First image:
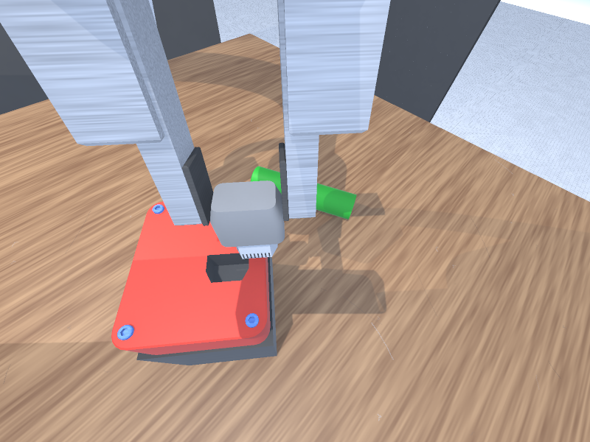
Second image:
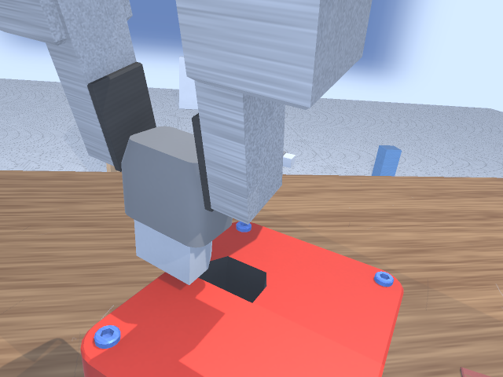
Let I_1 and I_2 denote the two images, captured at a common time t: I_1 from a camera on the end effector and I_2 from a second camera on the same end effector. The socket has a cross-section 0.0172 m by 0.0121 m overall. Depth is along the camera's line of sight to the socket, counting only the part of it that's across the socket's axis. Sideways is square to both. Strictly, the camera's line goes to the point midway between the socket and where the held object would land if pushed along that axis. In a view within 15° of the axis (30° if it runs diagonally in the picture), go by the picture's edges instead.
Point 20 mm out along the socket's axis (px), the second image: x=240, y=206
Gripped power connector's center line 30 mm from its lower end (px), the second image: x=179, y=146
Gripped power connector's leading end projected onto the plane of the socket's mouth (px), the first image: x=258, y=249
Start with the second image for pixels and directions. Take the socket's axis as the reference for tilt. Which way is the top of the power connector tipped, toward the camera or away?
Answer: toward
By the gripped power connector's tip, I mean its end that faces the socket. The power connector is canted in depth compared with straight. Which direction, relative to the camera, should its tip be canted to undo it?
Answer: Toward the camera
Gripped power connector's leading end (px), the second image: x=178, y=258
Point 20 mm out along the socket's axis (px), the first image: x=215, y=244
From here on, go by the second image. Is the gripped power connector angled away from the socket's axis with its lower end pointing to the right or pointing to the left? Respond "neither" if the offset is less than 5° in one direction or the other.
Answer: neither
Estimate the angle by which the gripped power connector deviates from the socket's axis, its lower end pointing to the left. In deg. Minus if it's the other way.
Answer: 0
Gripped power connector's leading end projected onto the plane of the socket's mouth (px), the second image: x=178, y=270
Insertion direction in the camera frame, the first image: [-0.04, 0.55, 0.84]
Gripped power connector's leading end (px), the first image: x=257, y=245
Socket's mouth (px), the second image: x=234, y=275
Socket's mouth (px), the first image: x=227, y=267
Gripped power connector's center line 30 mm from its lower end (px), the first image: x=244, y=197
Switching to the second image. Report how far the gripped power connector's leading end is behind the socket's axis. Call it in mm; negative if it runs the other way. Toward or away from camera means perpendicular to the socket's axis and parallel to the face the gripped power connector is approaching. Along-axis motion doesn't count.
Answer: 1.4
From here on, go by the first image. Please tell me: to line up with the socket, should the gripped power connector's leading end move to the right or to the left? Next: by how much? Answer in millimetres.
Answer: Left, 14.2 mm
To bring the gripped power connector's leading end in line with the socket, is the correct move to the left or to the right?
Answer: Left
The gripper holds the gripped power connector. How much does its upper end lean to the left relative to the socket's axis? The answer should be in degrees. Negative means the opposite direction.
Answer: 1
